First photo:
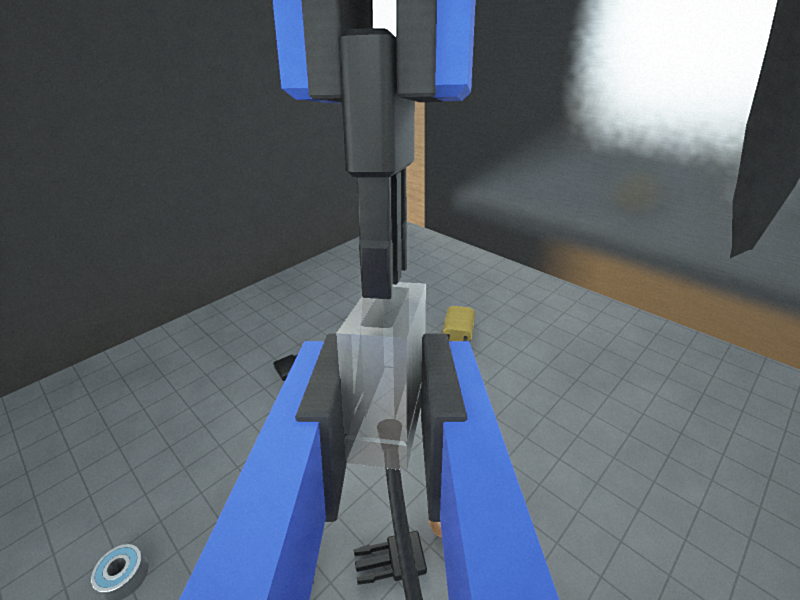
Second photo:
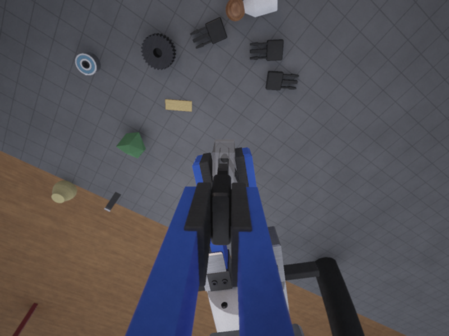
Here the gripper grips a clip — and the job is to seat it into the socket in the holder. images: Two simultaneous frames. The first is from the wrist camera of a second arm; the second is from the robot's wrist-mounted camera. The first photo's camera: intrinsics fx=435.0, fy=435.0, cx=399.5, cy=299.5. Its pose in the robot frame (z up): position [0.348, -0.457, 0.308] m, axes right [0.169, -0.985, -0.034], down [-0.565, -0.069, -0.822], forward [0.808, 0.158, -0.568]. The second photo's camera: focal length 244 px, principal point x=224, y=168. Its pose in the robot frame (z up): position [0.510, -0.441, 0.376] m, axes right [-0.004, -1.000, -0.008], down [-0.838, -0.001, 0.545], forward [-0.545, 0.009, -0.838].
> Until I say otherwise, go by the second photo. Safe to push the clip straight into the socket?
Yes. It's lined up and straight, so slide it straight in.
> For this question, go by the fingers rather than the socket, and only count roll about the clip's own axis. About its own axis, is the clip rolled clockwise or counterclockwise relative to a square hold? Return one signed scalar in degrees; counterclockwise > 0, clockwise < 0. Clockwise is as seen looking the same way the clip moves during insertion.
0.0
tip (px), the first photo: x=386, y=281
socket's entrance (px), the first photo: x=387, y=305
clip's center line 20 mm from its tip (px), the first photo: x=384, y=186
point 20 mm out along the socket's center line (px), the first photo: x=385, y=214
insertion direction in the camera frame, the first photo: [0.01, 0.92, 0.38]
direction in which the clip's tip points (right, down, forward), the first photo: [0.01, 0.92, 0.38]
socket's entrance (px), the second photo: x=223, y=175
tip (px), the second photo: x=223, y=179
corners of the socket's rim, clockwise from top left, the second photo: x=218, y=158, x=229, y=158, x=228, y=192, x=218, y=192
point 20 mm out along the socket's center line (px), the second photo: x=222, y=189
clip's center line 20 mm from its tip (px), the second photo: x=222, y=194
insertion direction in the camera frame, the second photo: [0.02, -0.35, 0.94]
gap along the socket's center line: 5.5 mm
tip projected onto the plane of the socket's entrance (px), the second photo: x=223, y=175
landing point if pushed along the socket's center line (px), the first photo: x=387, y=305
